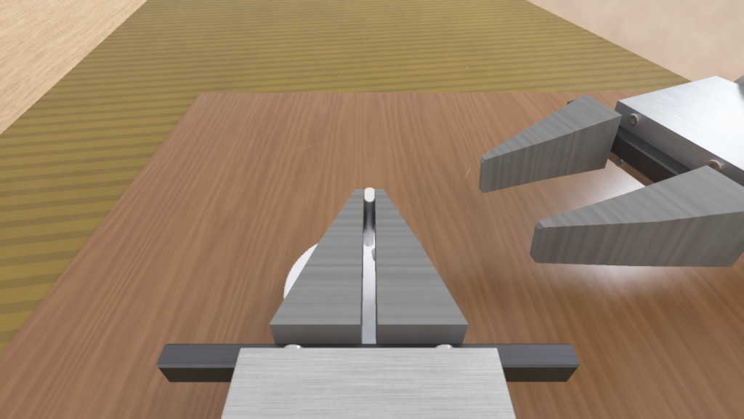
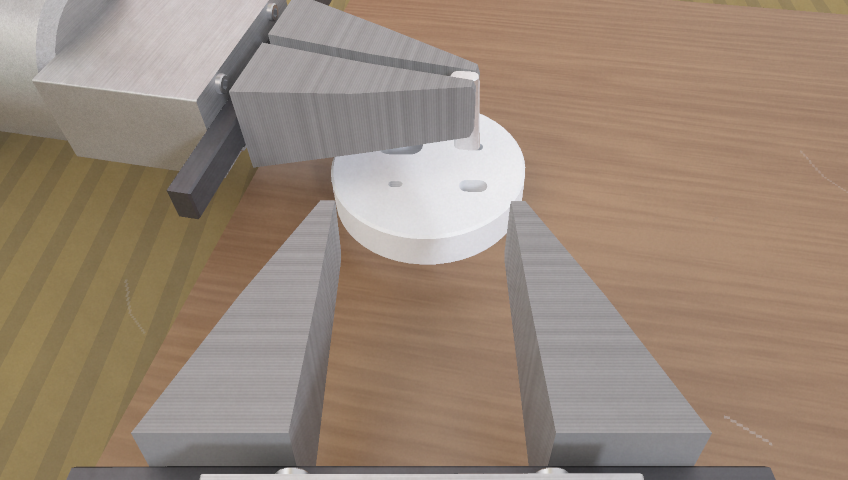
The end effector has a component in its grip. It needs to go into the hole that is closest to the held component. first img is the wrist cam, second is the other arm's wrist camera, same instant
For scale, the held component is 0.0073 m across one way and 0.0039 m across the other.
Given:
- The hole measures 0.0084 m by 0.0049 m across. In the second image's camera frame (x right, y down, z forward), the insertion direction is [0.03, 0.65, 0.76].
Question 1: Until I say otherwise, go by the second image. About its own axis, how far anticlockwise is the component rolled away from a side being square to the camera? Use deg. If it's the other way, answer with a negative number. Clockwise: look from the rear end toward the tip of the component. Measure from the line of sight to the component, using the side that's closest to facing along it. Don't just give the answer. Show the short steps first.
Across its tip, its midline runs from (454, 144) to (479, 147)
Square to the camera, that would run from (454, 146) to (479, 145)
So it's rolled about 12° clockwise
Answer: -12
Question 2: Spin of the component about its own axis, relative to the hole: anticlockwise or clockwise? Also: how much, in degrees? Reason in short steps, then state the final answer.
Across its tip, its midline runs from (454, 144) to (479, 147)
Matched to the hole, that would run from (454, 146) to (479, 145)
So it's rolled about 9° clockwise
Answer: 9 degrees clockwise
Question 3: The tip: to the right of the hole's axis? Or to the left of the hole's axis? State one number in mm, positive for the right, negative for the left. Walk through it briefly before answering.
Tip at (466, 145), hole at (473, 185)
Gap along the axis ≈ 11.7 mm
Pushed straight in, it lands at (466, 175)
Its miss has a component of 7.3 px to the left
Scale that way ≈ 3.4 px/mm
Offset = 7.3 / 3.4 = 2.1 mm
Answer: -2.1
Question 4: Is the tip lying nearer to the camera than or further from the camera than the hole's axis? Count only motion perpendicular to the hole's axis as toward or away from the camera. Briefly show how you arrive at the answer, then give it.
The second image: tip at (466, 145), hole at (473, 185)
The first image: tip at (368, 240), hole at (377, 254)
Let g be the gap along the axis, d the offset away from the second image's camera, and s the offset to the right in the second image
s ≈ -2.1 mm
In the second image it looks 11.2 mm out along the axis: 0.71 g + 0.71 d + 0.01 s = 11.2
In the first image it looks -3.7 mm across the axis (right is positive): -0.98 d - 0.19 s = -3.7
Solving: g = 11.6 mm, d = 4.2 mm
Answer: Further
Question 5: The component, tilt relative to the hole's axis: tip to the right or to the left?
Right
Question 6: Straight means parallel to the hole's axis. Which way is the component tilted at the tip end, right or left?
Right
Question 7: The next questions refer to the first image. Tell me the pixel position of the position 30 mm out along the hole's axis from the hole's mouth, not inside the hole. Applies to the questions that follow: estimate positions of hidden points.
(379, 199)
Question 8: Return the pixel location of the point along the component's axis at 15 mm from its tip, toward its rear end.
(369, 212)
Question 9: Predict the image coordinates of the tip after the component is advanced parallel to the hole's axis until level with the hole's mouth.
(368, 259)
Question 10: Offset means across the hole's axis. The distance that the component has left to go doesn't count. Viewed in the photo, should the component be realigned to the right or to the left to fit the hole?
Right
